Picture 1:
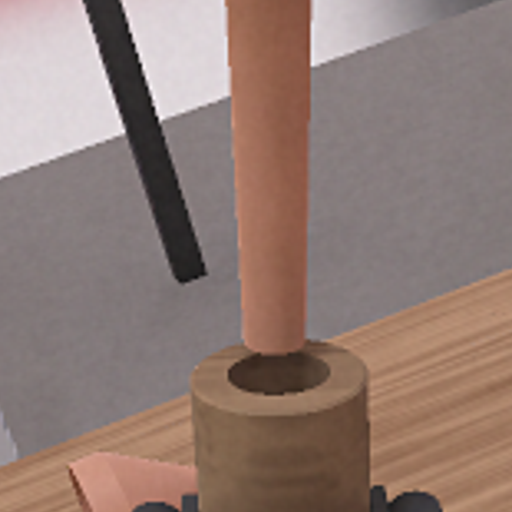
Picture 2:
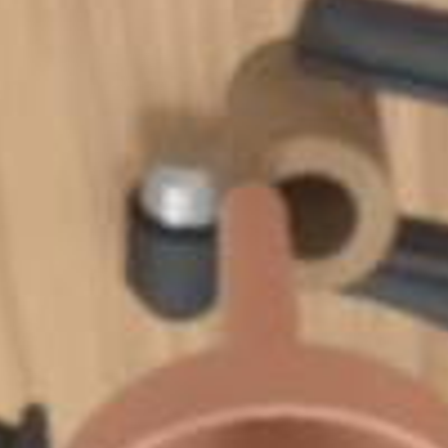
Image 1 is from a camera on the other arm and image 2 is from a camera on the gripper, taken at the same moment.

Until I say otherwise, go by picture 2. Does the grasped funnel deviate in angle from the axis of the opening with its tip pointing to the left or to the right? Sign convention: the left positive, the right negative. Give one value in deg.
1

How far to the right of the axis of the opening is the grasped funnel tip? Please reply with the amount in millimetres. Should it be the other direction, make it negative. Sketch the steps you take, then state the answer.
Tip at [252, 211], opening at [309, 217]
Gap along the axis ≈ 1.0 mm
Pushed straight in, it lands at [252, 207]
Its miss has a component of 56.5 px to the left
Scale that way ≈ 8.61 px/mm
Offset = 56.5 / 8.61 = 6.6 mm
Answer: -6.6

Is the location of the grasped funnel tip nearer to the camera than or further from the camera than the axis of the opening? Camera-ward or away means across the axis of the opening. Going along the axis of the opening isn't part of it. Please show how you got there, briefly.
Picture 2: tip at [252, 211], opening at [309, 217]
Picture 1: tip at [274, 341], opening at [278, 372]
Let g be the gap along the axis, d the offset away from picture 2's camera, and s the offset to the right in picture 2
s ≈ -6.6 mm
In picture 2 it looks -1.2 mm out along the axis: 0.44 g + 0.9 d + 0.03 s = -1.2
In picture 1 it looks 3.7 mm out along the axis: 0.91 g - 0.12 d - 0.4 s = 3.7
Solving: g = 1.0 mm, d = -1.6 mm
Answer: nearer
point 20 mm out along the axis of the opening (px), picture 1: [271, 200]
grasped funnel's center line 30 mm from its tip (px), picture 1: [270, 82]
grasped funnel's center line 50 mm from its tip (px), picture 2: [266, 441]
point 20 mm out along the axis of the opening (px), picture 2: [315, 299]
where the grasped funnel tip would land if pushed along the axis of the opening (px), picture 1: [275, 348]

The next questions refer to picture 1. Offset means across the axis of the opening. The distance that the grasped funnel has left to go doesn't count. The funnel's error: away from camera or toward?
Away from the camera.
